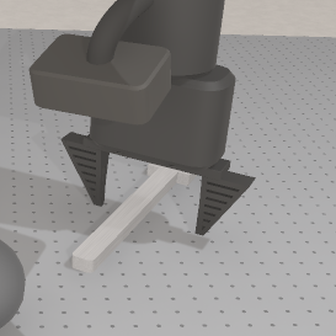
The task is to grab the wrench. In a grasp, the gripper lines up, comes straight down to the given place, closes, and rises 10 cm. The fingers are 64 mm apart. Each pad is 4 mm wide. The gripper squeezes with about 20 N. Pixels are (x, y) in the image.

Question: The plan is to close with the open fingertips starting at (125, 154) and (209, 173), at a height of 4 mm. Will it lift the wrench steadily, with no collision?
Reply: Yes.
